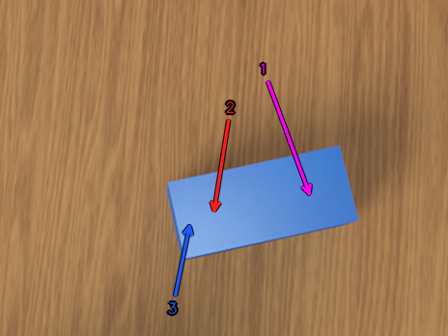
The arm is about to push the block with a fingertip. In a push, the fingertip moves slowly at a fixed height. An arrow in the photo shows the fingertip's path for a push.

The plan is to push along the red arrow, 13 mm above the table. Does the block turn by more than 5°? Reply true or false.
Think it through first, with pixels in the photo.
The push goes from (228, 120) to (214, 210).
In the photo, it goes mostly down.
The center of mass is at (258, 205).
The push's line passes left of the center of mass.
Pushing down, left of the center of mass, turns it counterclockwise.
Answer: true
